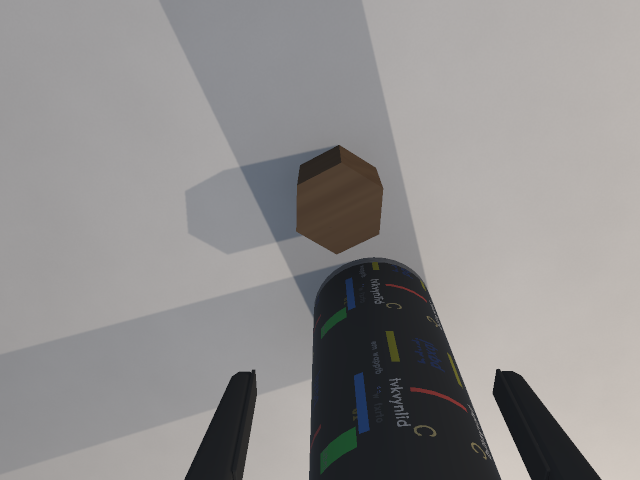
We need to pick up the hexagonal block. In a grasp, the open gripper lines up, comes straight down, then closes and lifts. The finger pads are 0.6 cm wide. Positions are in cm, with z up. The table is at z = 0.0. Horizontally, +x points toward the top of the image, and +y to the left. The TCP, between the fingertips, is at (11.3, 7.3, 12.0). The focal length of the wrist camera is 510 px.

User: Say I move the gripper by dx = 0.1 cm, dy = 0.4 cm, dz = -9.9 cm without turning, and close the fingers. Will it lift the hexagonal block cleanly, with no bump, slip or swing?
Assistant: Yes

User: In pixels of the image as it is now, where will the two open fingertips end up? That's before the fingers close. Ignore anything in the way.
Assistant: (276, 203) and (400, 203)

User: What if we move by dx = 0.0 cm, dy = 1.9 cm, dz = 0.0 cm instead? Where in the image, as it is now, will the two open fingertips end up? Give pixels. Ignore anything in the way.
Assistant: (156, 381) and (394, 380)
